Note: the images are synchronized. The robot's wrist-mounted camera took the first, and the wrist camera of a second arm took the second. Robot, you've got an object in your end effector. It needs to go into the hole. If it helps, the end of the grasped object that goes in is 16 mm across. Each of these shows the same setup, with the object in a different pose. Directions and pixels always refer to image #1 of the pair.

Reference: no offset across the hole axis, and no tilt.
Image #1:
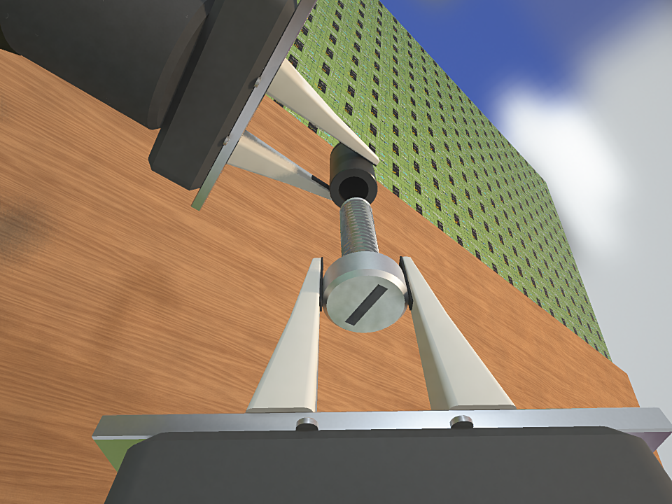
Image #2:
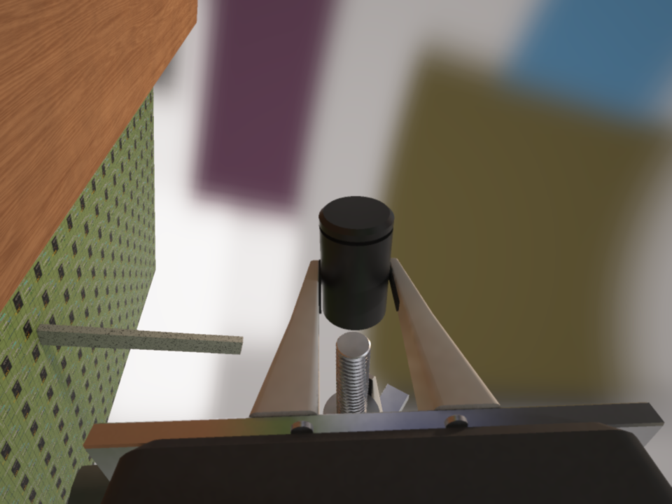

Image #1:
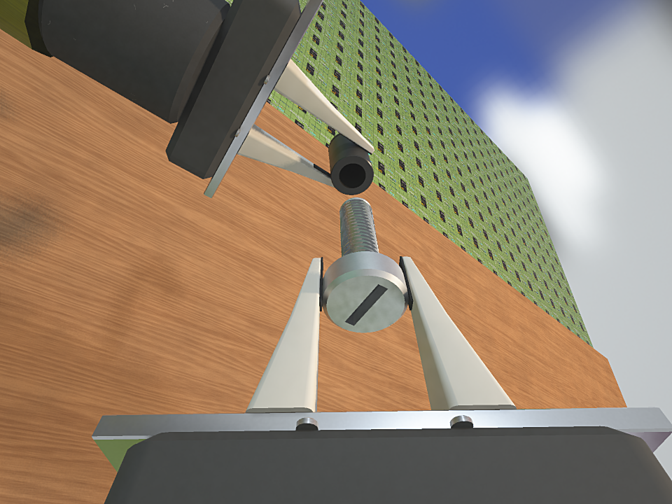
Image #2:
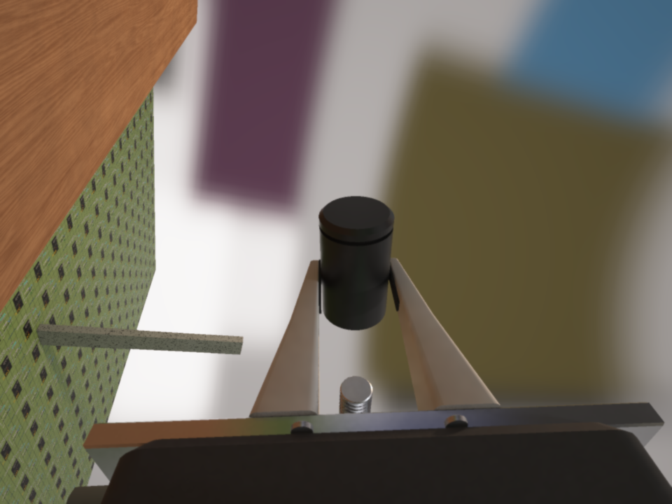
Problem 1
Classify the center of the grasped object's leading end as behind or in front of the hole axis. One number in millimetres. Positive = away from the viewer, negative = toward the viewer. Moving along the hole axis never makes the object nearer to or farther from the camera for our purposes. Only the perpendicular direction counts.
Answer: -4.3
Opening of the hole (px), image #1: [352, 176]
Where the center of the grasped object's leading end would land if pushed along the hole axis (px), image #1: [348, 170]

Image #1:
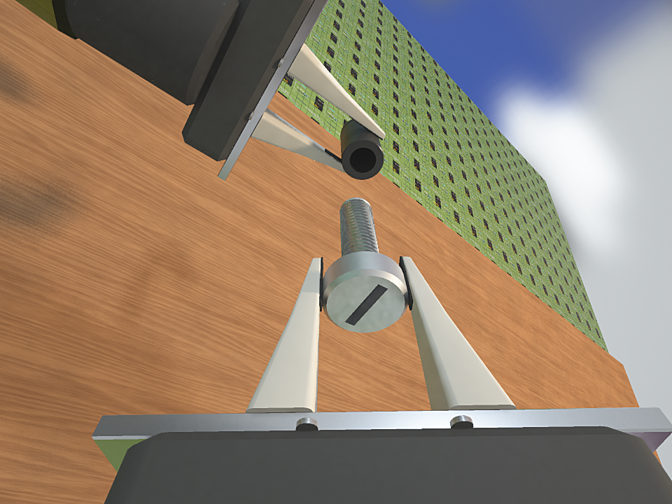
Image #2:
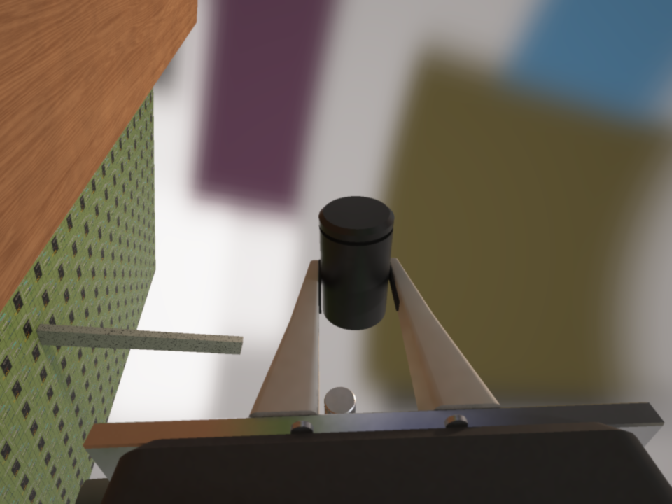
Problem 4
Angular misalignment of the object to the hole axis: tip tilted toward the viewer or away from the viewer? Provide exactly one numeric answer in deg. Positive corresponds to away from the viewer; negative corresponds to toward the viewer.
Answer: 0
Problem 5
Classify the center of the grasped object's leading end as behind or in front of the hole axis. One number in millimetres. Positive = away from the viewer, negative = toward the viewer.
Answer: 1.4
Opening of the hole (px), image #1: [362, 160]
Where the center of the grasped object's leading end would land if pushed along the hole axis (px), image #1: [350, 164]
